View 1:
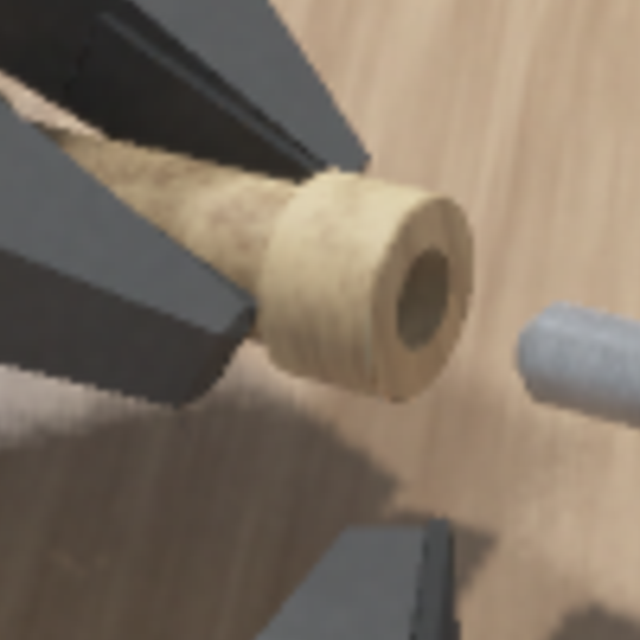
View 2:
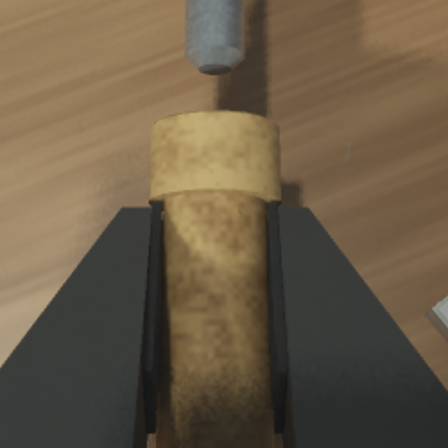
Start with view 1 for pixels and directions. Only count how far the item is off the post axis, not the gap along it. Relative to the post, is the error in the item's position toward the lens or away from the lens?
Toward the lens

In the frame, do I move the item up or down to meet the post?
down

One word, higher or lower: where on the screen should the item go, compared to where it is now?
lower
